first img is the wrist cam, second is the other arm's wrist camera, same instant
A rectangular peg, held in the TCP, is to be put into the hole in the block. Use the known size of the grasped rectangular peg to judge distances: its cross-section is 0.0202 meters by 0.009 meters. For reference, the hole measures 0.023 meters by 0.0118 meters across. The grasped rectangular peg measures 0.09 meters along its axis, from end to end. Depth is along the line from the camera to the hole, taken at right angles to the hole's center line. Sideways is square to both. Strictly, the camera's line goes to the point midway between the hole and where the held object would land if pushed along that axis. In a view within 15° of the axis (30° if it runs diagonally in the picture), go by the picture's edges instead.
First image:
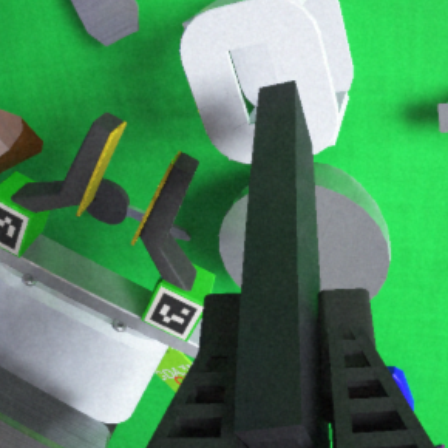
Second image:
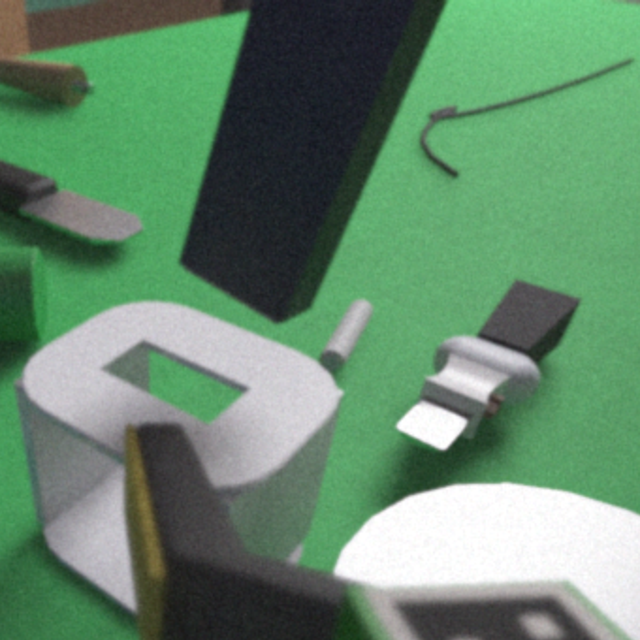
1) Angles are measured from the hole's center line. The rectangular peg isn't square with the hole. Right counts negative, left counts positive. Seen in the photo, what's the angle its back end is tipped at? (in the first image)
-13°
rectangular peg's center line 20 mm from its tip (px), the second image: (287, 165)

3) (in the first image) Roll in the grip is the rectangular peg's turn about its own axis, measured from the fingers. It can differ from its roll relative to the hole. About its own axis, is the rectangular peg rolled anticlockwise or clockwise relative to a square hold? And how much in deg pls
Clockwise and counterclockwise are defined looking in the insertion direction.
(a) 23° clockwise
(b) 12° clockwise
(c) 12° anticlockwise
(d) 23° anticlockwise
c
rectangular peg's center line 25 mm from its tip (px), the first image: (286, 175)
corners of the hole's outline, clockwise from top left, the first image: (225, 51), (266, 42), (287, 118), (248, 124)
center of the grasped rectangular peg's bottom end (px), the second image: (241, 292)

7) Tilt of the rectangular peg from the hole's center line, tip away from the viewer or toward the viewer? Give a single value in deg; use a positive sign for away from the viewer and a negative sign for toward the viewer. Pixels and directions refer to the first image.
0

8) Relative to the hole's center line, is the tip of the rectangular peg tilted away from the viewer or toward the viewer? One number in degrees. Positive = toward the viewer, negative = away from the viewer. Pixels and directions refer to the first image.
0
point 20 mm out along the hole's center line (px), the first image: (236, 114)
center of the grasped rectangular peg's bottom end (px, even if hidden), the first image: (286, 115)
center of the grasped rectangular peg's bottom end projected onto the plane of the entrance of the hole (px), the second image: (234, 362)
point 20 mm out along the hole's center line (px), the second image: (177, 268)
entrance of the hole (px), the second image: (173, 378)
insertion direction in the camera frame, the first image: [0.13, -0.66, 0.74]
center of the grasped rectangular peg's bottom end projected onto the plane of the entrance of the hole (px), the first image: (297, 95)
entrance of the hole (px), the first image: (257, 85)

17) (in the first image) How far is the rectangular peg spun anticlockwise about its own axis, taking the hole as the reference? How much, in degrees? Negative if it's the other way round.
-2
